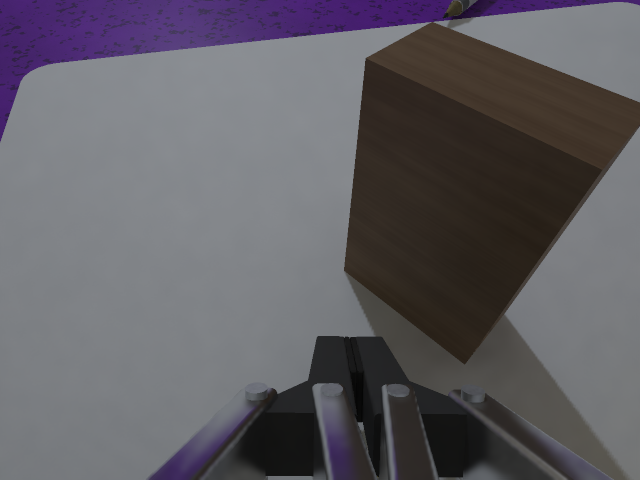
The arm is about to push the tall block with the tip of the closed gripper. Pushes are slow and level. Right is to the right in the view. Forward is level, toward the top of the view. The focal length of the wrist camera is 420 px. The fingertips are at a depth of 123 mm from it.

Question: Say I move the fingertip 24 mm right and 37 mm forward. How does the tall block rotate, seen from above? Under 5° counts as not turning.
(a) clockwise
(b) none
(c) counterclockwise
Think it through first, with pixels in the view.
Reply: The push goes from (349, 358) to (414, 256).
In the view, it goes mostly up.
The center of mass is at (450, 214). Projected to the push's height, it's at (429, 269).
The push's line passes left of the center of mass.
Pushing up, left of the center of mass, turns it clockwise.
Answer: a
